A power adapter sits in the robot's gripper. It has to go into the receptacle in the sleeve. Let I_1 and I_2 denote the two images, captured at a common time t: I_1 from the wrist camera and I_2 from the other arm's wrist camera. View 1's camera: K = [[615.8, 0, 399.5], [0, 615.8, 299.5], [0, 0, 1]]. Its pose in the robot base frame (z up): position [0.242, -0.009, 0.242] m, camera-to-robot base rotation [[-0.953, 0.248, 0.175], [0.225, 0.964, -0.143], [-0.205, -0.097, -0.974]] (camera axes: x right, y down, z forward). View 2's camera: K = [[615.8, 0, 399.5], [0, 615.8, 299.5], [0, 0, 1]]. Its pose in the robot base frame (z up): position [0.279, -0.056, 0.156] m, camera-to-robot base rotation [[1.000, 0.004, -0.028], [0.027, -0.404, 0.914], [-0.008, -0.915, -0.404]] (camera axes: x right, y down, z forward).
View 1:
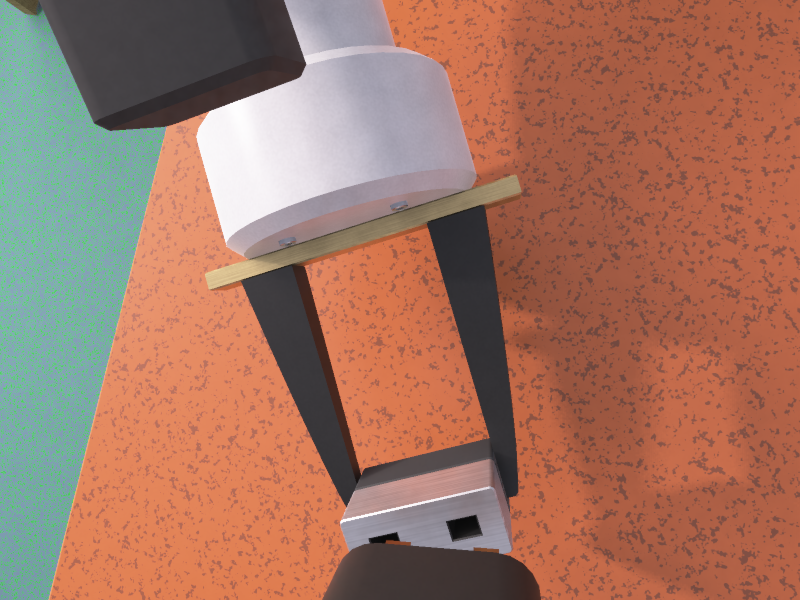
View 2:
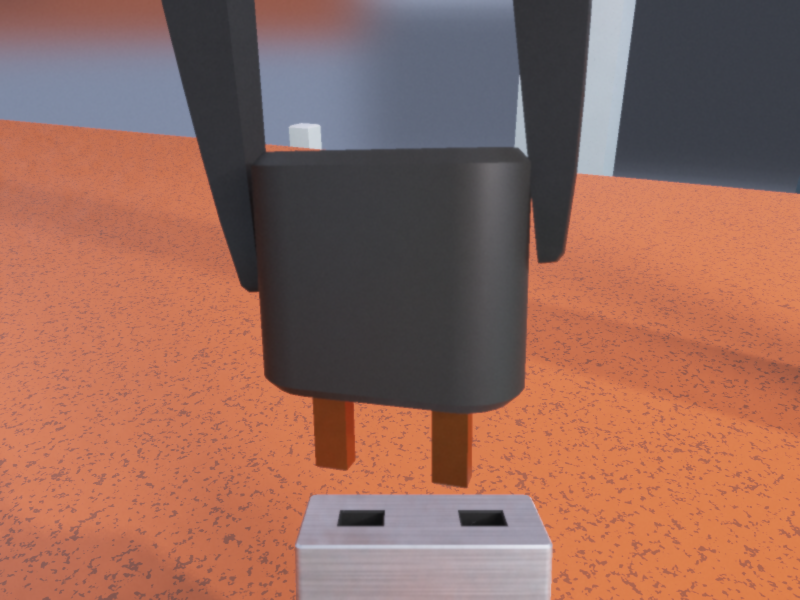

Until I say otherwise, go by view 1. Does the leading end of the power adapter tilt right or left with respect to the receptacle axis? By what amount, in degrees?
right, 1.2°

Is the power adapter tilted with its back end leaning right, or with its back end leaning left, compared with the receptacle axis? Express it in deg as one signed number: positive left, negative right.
1.2

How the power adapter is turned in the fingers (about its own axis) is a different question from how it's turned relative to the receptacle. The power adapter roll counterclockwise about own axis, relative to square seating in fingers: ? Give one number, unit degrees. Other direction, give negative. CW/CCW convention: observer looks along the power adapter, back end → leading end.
-0.2

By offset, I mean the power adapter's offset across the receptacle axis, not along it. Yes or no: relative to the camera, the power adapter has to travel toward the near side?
No

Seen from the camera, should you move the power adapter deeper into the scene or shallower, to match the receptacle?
Deeper

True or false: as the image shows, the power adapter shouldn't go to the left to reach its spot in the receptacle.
False

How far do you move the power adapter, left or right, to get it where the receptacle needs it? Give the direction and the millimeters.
5 mm left

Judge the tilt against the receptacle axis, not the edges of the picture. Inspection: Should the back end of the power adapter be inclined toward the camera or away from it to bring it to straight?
The back end should be inclined 4.3° away from the camera.

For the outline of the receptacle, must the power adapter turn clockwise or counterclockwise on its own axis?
counterclockwise

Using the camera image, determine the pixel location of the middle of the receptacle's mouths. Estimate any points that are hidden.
[424, 537]

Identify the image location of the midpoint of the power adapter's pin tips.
[442, 551]

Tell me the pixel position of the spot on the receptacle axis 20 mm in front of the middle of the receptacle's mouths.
[416, 582]

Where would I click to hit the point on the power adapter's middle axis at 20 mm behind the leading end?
[434, 595]

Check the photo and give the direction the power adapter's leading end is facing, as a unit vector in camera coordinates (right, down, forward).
[0.15, -0.09, 0.99]

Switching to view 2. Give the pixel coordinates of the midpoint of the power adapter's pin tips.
[392, 473]

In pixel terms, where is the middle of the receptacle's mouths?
[421, 517]

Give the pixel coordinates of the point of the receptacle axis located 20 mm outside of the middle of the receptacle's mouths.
[422, 412]

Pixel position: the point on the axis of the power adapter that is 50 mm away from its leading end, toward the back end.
[387, 192]

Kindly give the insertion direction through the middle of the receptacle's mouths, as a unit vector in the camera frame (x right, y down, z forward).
[0.00, 0.99, 0.14]

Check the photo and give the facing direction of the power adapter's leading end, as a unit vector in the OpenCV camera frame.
[0.01, 0.98, 0.22]

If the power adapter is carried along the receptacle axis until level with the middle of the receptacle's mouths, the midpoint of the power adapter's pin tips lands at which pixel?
[392, 517]

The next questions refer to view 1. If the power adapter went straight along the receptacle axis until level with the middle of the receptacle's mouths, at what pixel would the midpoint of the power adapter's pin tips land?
[444, 533]

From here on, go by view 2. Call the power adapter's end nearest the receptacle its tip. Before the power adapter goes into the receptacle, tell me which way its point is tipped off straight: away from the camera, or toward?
Away

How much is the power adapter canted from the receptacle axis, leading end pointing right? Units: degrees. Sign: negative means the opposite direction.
0.7

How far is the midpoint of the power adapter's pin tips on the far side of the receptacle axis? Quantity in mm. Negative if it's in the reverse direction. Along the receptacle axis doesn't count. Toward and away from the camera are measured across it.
0
